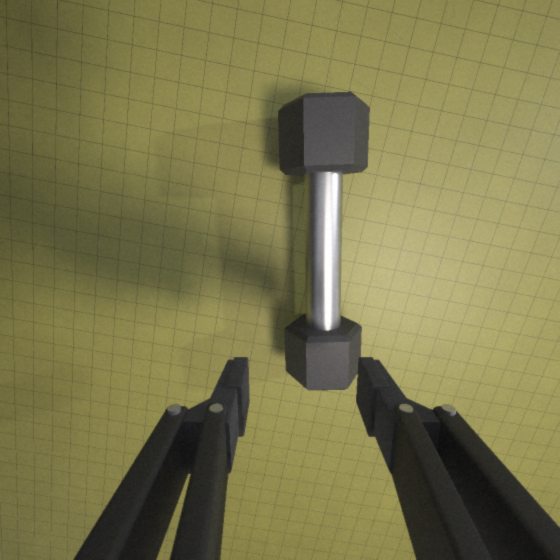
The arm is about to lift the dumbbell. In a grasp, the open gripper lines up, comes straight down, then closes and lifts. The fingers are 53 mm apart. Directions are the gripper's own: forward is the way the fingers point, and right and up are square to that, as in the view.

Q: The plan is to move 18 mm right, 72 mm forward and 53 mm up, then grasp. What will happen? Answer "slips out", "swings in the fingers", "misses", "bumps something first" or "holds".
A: holds
